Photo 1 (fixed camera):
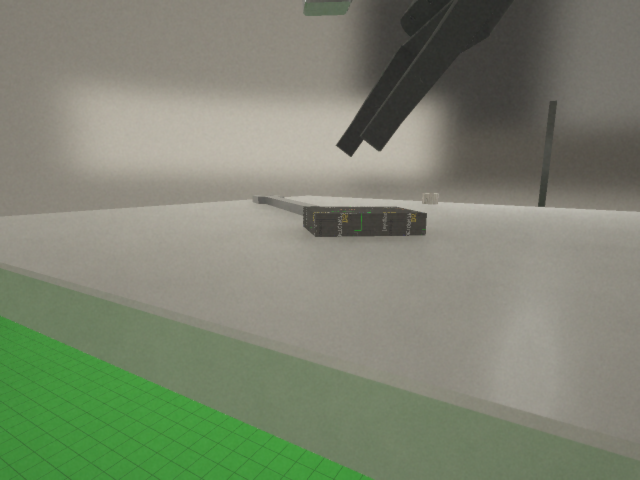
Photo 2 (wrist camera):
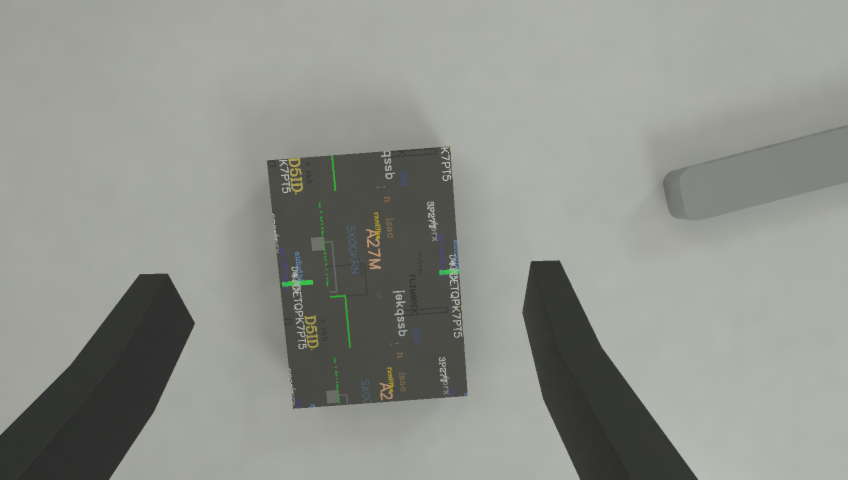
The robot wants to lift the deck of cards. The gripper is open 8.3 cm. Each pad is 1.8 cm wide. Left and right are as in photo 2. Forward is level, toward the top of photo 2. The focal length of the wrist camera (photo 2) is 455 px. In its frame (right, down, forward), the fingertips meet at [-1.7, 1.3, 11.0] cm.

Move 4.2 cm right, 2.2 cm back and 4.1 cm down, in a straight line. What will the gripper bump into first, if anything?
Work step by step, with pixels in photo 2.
Path of the gripper's tip: [354, 294] to [497, 334]
Height above the table: 6.9 cm to 2.8 cm
Nothing is in the way.
Answer: Nothing

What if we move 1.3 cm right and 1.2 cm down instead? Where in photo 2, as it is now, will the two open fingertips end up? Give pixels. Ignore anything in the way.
[253, 290] and [564, 279]

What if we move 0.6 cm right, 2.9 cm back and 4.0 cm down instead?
[266, 358] and [514, 350]
